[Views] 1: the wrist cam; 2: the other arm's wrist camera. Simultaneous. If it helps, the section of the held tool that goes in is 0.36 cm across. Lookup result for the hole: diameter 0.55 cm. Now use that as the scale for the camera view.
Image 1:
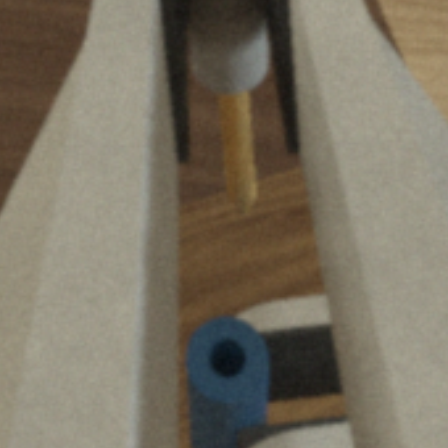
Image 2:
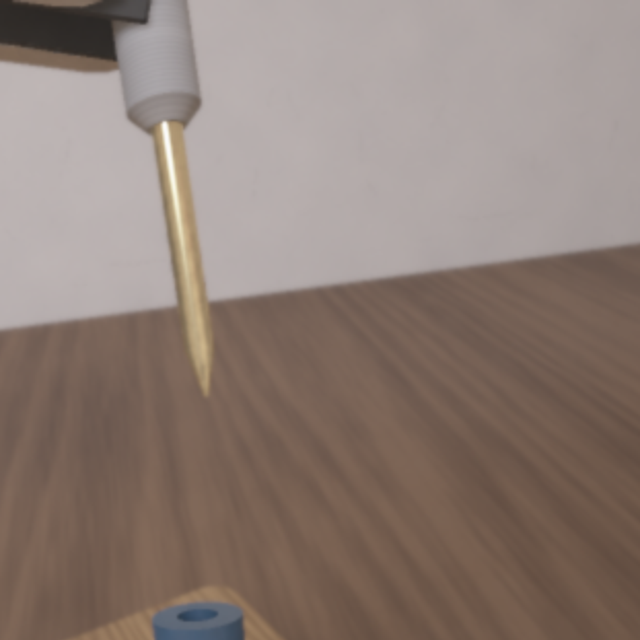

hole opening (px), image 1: [227, 357]
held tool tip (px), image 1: [243, 215]
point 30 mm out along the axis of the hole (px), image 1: [225, 233]
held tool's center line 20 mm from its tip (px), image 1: [235, 125]
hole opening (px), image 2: [197, 615]
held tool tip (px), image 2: [206, 396]
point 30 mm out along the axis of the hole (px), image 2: [176, 383]
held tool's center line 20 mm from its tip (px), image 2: [180, 222]
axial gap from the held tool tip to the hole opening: 28.1 mm
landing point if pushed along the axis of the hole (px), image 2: [224, 619]
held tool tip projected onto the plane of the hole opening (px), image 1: [243, 331]

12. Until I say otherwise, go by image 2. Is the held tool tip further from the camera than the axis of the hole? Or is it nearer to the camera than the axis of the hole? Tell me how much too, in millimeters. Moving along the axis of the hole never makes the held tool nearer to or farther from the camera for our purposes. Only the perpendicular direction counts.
2.8 mm nearer

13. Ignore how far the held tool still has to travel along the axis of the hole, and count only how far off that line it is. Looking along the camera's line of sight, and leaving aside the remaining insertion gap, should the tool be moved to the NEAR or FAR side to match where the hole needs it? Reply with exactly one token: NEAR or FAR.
FAR

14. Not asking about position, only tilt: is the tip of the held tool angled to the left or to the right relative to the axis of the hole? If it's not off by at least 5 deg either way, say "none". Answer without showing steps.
none

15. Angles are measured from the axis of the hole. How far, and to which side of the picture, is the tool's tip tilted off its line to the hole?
4° to the right

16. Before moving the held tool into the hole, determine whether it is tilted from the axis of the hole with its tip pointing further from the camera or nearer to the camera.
nearer

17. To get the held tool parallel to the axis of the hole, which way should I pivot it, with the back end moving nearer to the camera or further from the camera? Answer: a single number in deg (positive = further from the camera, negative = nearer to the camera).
-4
